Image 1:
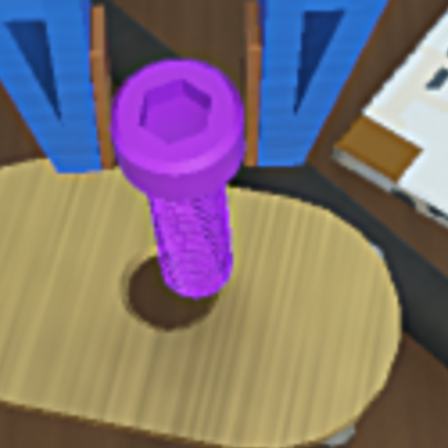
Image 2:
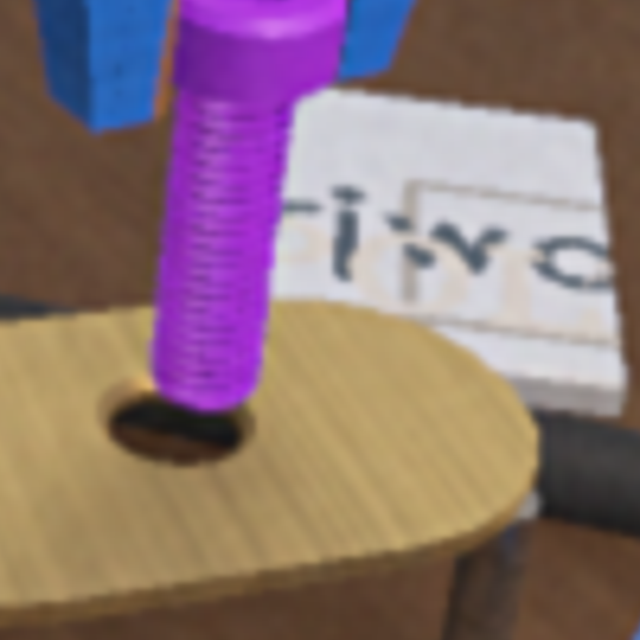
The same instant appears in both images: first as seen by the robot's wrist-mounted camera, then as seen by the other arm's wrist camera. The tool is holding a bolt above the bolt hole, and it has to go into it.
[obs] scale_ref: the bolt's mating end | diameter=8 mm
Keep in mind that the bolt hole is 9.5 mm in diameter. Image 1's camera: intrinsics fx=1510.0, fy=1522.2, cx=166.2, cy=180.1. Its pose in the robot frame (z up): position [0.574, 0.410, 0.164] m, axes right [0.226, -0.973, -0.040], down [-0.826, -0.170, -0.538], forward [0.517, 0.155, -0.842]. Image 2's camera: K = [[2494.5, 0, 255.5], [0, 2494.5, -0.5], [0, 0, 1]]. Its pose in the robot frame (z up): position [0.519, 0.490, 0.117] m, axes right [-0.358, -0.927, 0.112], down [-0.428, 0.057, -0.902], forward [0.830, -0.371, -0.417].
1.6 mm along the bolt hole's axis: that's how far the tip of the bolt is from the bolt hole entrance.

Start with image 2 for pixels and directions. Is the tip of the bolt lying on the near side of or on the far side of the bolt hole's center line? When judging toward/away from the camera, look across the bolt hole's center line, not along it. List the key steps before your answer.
Image 2: bottom at [203, 376], bolt hole at [175, 418]
Image 1: bottom at [197, 266], bolt hole at [169, 286]
Let g be the gap along the axis, d the offset away from image 2's camera, and s the offset to the right in image 2
s ≈ 1.6 mm
In image 2 it looks 3.1 mm out along the axis: 0.83 g + 0.56 d = 3.1
In image 1 it looks 3.2 mm across the axis (right is positive): 0.65 d + 0.76 s = 3.2
Solving: g = 1.7 mm, d = 3.1 mm
Answer: Far side
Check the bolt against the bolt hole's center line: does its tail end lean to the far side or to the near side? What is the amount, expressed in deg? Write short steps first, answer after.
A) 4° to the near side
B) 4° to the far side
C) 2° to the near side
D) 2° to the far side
If it were straight, the bolt would be seen about 57° from end-on
It's seen about 53° from end-on
Its tail end leans 57 - 53 = 4° to the near side, so its bottom points to the far side
Answer: A
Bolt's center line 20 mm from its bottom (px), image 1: [184, 175]
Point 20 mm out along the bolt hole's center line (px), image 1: [162, 188]
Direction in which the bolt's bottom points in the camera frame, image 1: [0.08, 0.49, 0.87]
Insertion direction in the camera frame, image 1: [0.04, 0.54, 0.84]
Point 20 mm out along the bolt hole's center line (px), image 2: [205, 164]
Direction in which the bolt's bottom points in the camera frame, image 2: [-0.11, 0.87, 0.48]
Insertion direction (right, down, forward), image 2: [-0.11, 0.90, 0.42]
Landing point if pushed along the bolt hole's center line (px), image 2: [201, 396]
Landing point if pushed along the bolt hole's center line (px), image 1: [197, 273]
